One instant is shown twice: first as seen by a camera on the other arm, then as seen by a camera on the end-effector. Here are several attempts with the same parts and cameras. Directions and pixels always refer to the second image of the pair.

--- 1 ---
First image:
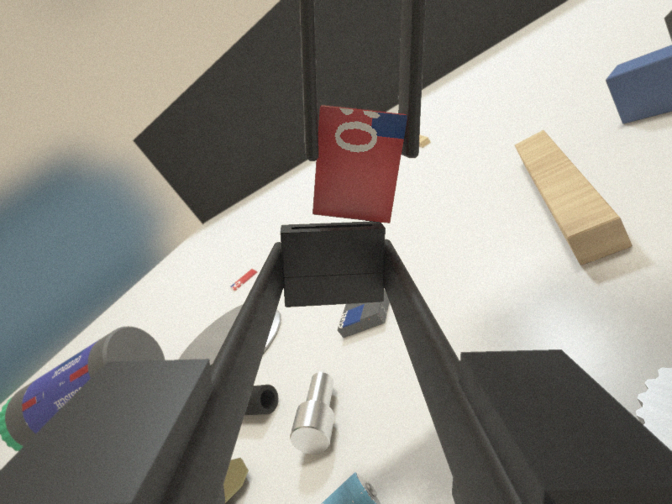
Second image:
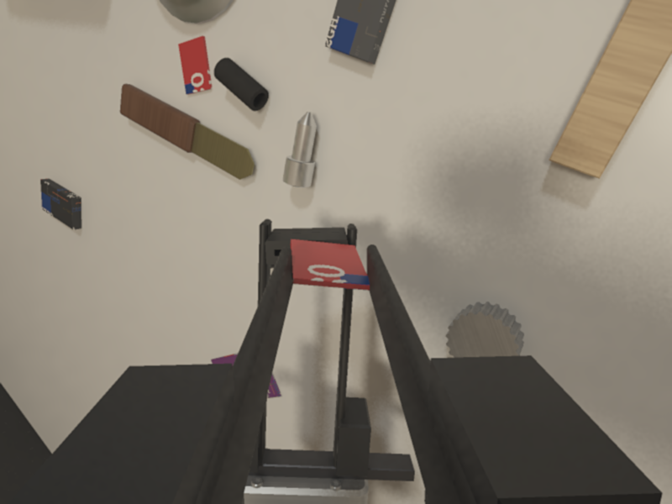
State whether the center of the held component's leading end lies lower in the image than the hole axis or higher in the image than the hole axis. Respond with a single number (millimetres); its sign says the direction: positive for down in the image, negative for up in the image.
-3.2
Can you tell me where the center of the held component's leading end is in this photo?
(322, 244)
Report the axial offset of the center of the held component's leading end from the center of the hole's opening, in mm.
1.6

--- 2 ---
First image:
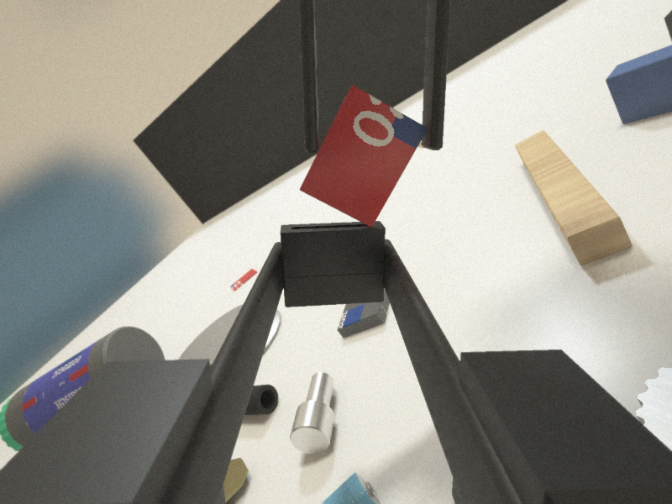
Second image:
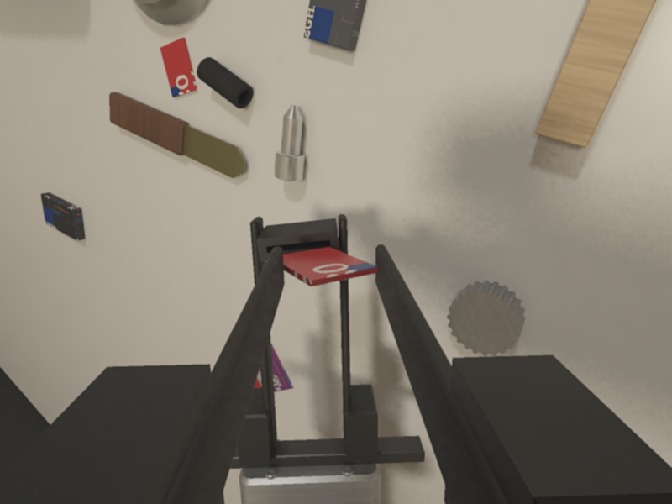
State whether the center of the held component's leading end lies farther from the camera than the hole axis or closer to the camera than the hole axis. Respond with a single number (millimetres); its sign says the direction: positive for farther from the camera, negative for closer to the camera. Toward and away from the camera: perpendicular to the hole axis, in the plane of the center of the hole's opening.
+1.1
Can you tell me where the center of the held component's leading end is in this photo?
(300, 254)
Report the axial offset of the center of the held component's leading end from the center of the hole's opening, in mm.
5.9

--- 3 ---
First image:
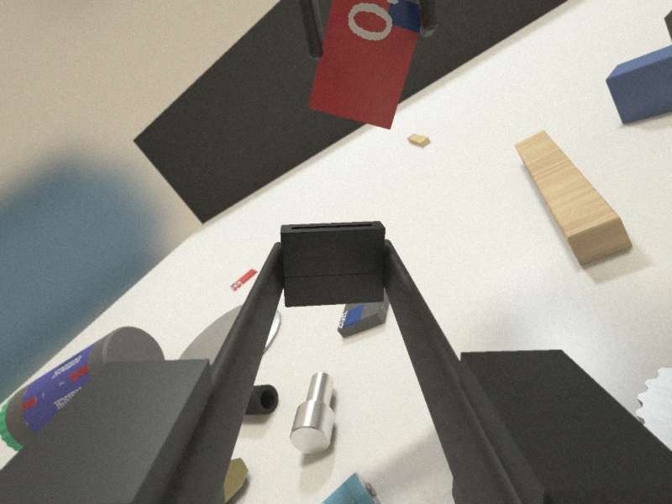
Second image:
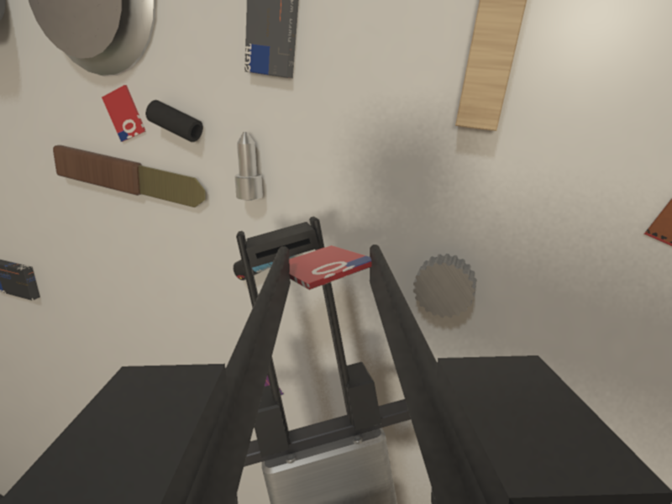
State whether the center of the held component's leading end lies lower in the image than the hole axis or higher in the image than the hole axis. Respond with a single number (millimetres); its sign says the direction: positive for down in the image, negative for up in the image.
-2.9
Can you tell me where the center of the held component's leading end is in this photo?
(303, 257)
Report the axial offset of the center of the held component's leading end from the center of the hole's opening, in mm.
30.9
